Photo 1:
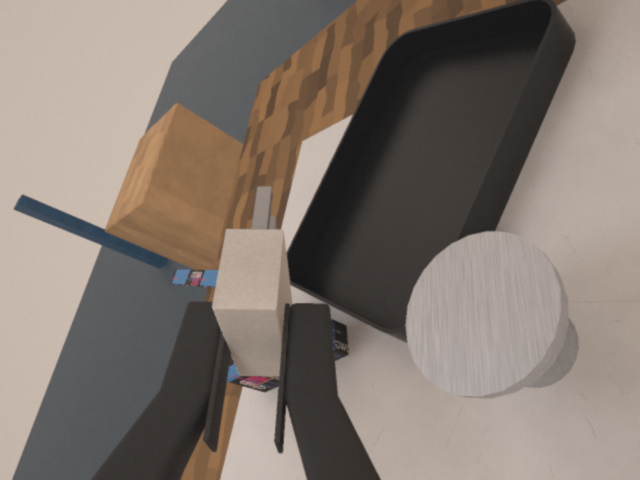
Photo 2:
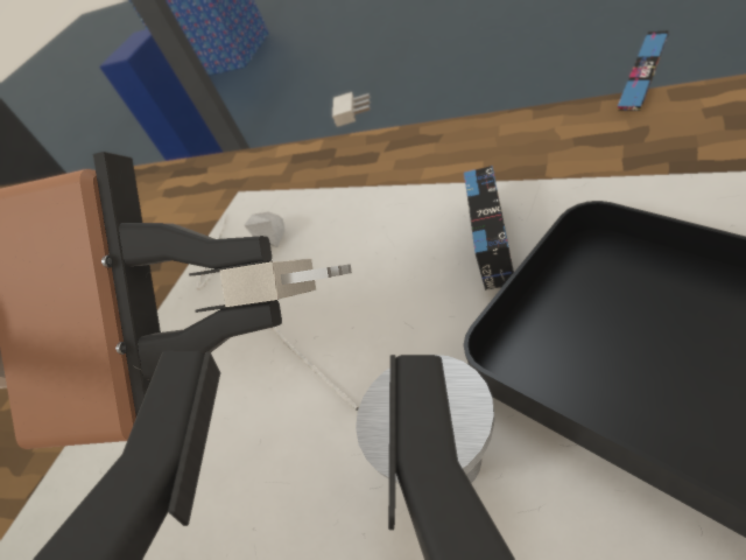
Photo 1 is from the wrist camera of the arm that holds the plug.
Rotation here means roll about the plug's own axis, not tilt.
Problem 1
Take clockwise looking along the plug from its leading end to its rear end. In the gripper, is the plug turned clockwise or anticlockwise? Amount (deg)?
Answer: 0°
